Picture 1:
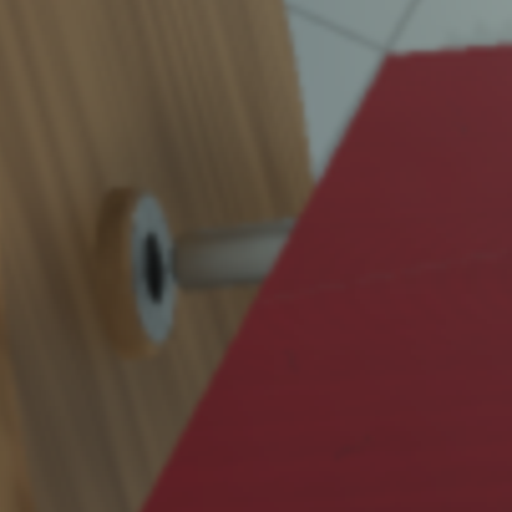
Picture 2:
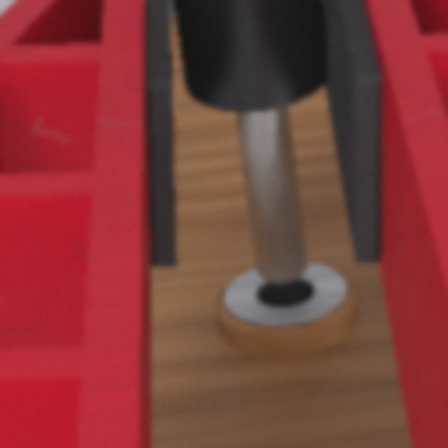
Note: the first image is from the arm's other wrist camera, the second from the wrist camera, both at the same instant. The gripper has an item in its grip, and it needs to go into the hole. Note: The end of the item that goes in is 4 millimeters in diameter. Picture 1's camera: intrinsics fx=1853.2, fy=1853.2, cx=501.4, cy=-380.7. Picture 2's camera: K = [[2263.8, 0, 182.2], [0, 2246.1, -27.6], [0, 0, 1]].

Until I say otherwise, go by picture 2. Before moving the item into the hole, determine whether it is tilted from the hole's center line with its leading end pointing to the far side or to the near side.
far side

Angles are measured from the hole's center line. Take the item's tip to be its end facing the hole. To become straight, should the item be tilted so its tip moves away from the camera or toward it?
It should be tilted so its tip moves toward the camera.
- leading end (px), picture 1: x=177, y=262
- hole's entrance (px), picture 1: x=153, y=267
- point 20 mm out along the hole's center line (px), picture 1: x=443, y=222
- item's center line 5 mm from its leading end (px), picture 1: x=247, y=254
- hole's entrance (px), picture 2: x=285, y=293
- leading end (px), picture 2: x=283, y=273
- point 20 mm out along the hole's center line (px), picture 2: x=258, y=60
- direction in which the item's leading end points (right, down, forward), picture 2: [0.13, 0.88, 0.45]
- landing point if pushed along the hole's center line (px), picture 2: x=285, y=291
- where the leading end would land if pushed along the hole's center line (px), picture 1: x=153, y=266
